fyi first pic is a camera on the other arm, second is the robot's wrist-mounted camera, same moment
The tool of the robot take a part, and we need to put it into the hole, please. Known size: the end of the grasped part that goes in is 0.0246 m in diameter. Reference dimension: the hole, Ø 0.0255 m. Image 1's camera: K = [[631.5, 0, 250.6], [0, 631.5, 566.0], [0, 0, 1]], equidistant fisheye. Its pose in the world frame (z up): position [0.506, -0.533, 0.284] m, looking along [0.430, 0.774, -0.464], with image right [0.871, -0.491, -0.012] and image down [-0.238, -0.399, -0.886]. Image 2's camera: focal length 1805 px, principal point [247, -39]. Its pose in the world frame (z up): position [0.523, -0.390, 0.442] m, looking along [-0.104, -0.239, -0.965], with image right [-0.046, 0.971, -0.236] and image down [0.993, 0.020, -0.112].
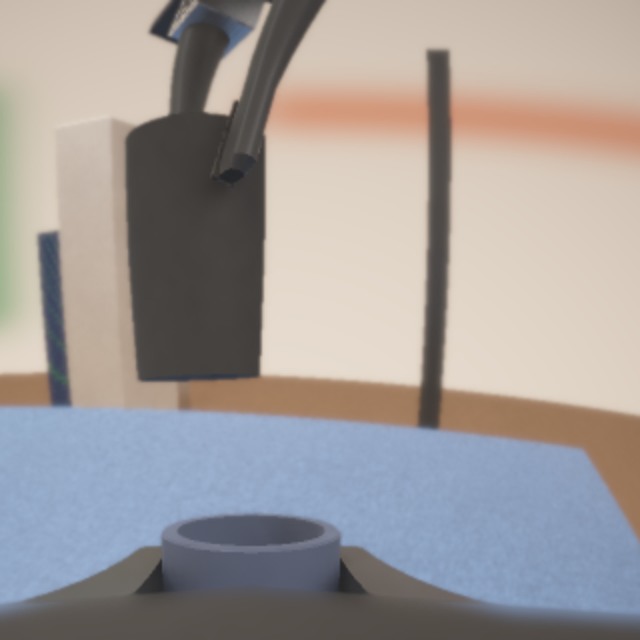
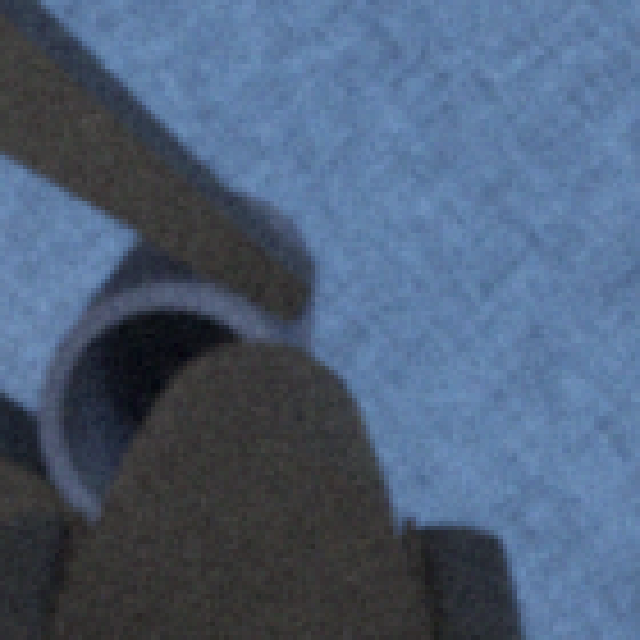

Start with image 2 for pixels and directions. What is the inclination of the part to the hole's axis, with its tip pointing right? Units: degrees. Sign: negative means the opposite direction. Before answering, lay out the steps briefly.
Tip at [258, 449]
30 mm back along its center line: [248, 547]
If it were straight, that would be at [240, 551]
The difference has a component of 8.7 px right
At about 12.04 px/mm, that's 8.7 / 12.04 = 0.7 mm
Its tail end leans asin(0.7 / 30) = 1° that way, so its tip points left
Answer: -1
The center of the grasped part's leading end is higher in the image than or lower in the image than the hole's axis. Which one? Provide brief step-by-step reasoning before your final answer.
Tip at [258, 449], hole at [170, 418]
Gap along the axis ≈ 25.9 mm
Pushed straight in, it lands at [270, 385]
Its miss has a component of 34.3 px toward the top of the picture
Scale that way ≈ 8.74 px/mm
Offset = 34.3 / 8.74 = 3.9 mm
Answer: higher
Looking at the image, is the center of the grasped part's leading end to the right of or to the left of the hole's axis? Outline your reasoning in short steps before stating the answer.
Tip at [258, 449], hole at [170, 418]
Gap along the axis ≈ 25.9 mm
Pushed straight in, it lands at [270, 385]
Its miss has a component of 100.3 px right
Scale that way ≈ 8.74 px/mm
Offset = 100.3 / 8.74 = 11.5 mm
Answer: right
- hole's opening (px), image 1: [251, 528]
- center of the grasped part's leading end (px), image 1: [199, 378]
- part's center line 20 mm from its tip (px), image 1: [196, 269]
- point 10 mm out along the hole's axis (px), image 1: [251, 470]
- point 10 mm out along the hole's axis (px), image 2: [160, 442]
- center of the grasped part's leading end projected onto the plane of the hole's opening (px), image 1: [200, 520]
